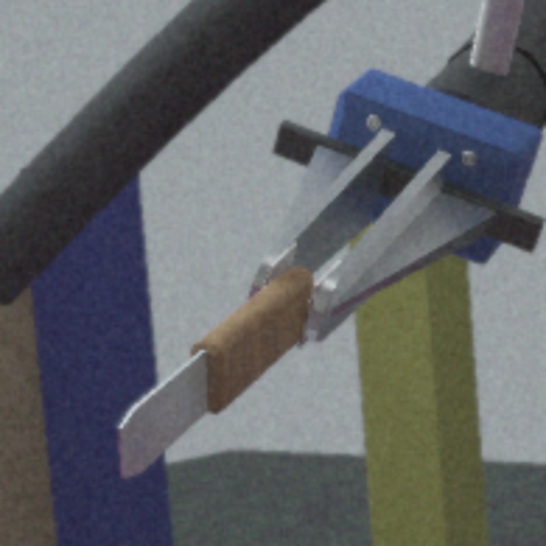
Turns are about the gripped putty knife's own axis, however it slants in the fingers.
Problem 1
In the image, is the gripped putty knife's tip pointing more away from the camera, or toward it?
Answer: Toward
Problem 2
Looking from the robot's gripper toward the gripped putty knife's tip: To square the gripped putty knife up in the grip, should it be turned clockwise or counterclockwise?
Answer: Counterclockwise
